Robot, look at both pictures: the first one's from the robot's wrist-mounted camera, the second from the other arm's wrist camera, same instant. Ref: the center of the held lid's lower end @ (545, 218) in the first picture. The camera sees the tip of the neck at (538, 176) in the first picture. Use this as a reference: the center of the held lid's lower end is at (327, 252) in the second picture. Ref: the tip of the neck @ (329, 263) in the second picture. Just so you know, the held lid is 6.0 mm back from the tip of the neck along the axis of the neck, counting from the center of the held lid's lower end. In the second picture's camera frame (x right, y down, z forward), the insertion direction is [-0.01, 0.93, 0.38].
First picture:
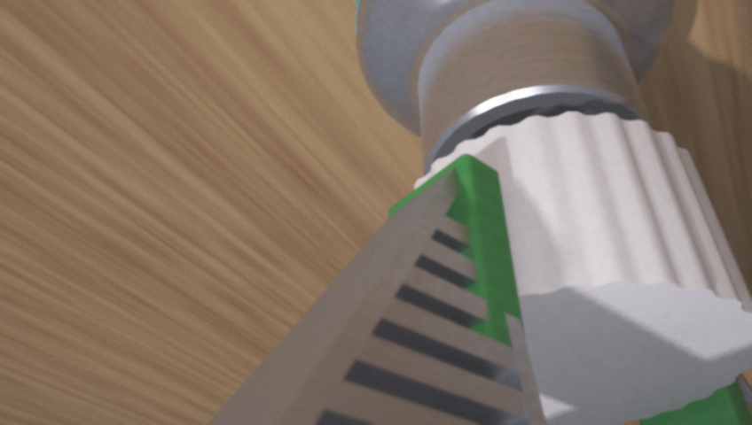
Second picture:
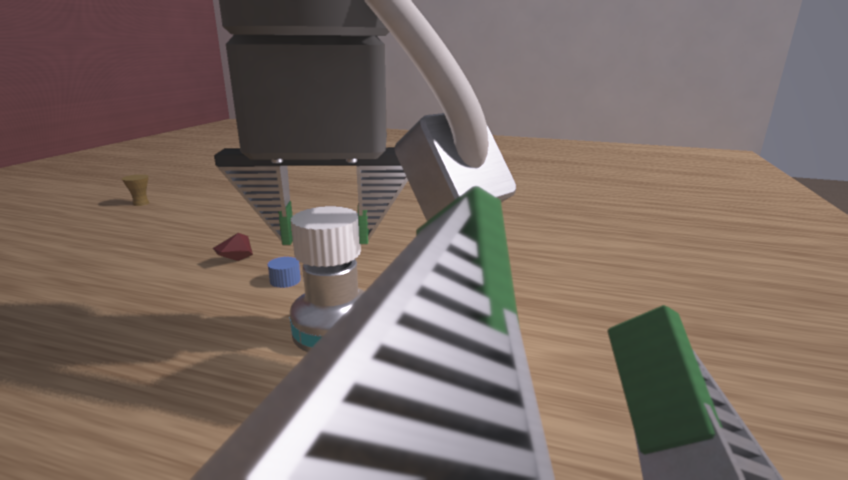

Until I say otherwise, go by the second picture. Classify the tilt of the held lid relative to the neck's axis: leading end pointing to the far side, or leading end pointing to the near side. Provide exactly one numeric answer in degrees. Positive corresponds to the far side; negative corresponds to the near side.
0
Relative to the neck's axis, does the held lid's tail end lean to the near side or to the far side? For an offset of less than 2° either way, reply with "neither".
neither
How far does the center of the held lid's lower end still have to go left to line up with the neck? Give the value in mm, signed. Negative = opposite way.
-0.6
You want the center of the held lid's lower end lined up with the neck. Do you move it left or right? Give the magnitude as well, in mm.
0.6 mm right
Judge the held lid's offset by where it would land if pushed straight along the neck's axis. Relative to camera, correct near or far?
Near
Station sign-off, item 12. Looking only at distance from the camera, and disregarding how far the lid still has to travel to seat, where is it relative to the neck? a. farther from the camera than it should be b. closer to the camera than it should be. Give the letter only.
a
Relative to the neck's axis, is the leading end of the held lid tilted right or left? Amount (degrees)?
0°
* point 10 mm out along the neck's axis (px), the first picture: (551, 240)
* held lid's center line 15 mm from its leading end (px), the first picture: (568, 327)
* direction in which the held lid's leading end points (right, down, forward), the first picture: [-0.01, -0.79, 0.62]
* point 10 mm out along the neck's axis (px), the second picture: (328, 246)
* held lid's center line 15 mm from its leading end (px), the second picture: (325, 226)
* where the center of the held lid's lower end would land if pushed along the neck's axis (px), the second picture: (328, 262)
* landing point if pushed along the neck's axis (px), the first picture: (537, 181)
